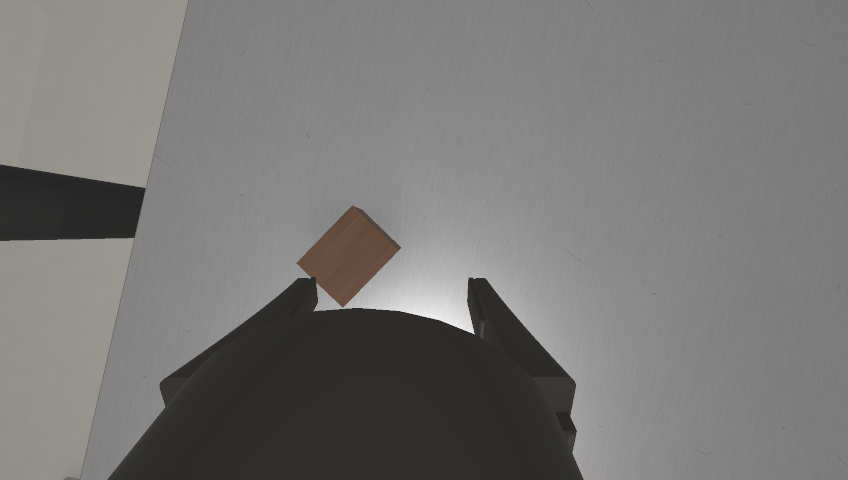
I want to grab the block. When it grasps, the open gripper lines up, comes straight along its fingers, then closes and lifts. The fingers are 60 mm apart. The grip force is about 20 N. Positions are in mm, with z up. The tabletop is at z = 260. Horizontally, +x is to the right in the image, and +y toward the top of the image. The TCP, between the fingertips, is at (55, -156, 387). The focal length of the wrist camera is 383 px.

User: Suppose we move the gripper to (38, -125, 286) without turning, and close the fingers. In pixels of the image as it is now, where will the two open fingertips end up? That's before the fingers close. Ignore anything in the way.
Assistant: (331, 219) and (422, 219)

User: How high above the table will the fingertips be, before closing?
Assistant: 26 mm

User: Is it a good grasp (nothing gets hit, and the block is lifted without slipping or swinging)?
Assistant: No.

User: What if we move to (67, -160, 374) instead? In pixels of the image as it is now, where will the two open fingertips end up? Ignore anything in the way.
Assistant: (351, 294) and (490, 294)

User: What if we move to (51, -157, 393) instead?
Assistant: (302, 295) and (458, 295)

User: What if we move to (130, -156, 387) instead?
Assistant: (503, 288) and (651, 289)

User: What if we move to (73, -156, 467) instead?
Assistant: (300, 352) and (615, 352)
